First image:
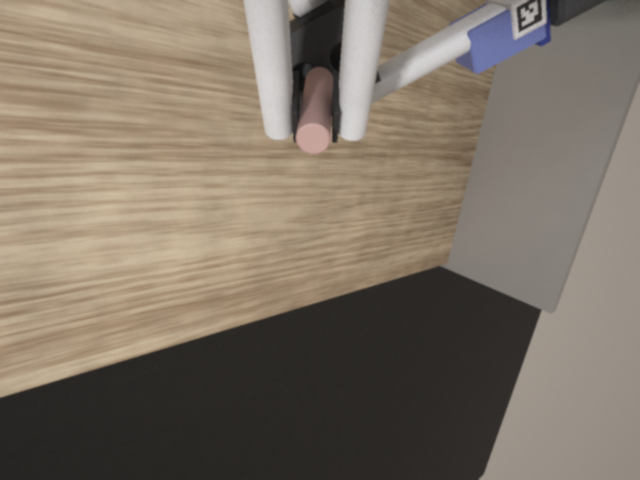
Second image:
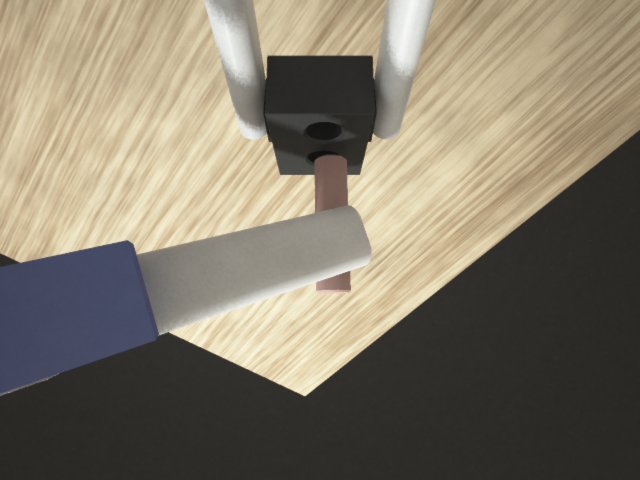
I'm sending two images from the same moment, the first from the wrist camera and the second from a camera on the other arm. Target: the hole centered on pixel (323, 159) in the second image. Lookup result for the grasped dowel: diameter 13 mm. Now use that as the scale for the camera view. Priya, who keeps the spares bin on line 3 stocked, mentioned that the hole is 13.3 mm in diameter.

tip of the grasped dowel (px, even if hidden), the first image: [319, 80]
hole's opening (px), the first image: [304, 78]
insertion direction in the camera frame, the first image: [0.00, -0.69, 0.72]
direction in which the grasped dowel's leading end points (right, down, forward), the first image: [0.05, -0.72, 0.69]
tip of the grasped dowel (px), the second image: [330, 160]
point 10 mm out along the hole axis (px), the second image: [323, 181]
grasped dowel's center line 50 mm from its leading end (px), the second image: [333, 285]
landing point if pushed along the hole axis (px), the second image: [330, 151]
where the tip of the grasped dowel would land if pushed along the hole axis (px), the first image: [319, 77]
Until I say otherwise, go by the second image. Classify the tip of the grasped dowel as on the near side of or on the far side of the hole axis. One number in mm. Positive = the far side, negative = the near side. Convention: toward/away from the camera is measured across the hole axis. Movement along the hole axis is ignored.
-7
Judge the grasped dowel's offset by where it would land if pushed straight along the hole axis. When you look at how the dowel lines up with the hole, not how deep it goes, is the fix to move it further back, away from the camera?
Yes
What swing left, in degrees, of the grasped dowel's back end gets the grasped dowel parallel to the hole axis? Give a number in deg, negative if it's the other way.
1
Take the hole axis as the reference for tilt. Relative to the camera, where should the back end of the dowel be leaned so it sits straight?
Toward the camera
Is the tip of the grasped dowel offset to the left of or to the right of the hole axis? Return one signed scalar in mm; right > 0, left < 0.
3
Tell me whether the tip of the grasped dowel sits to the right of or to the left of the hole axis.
right
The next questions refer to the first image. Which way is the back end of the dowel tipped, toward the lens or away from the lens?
Away from the lens
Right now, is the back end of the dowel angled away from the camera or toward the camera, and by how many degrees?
Away from the camera, 2 degrees
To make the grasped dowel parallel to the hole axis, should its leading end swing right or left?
left
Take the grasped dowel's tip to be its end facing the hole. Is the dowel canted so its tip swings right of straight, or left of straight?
Right
